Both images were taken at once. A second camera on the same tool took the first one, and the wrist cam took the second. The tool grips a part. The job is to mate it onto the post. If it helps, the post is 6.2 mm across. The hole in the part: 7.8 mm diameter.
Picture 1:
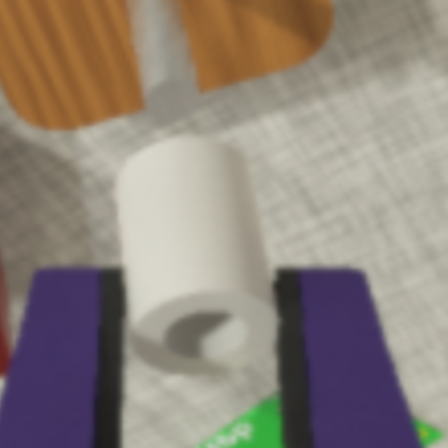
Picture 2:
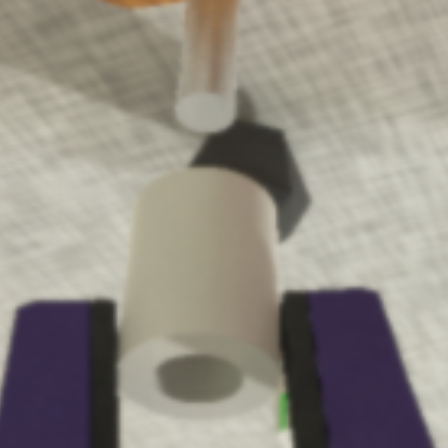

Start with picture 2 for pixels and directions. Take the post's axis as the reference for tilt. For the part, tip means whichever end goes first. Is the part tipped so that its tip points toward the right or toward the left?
Its tip points toward the left.

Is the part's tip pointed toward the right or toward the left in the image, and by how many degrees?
Toward the left, 2°

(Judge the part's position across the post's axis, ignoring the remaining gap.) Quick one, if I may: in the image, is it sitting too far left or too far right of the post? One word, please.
right

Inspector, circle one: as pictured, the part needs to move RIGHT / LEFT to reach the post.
Left

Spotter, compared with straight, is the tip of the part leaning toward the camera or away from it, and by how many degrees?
Away from the camera, 5°

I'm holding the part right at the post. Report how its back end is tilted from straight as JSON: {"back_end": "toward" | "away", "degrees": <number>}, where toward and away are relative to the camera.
{"back_end": "toward", "degrees": 5}

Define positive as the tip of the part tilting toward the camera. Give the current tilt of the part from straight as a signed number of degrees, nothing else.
-5
